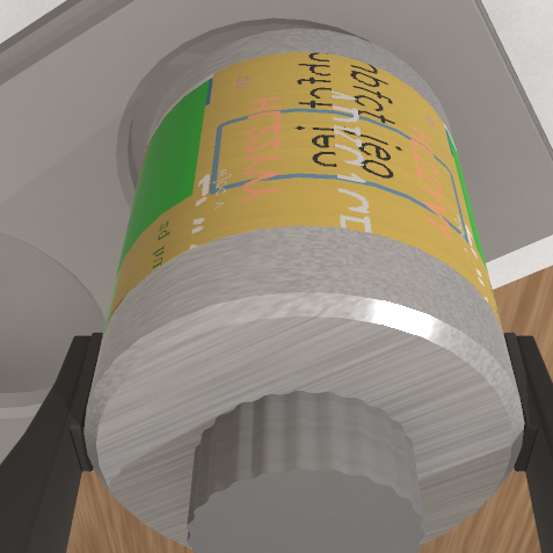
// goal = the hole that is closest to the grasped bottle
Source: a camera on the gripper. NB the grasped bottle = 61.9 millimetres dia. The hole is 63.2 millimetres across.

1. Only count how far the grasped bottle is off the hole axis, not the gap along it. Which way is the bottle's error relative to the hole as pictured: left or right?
Right
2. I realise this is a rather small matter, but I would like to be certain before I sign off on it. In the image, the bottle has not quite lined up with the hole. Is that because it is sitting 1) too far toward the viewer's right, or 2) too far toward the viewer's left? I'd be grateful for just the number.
1
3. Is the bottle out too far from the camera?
No
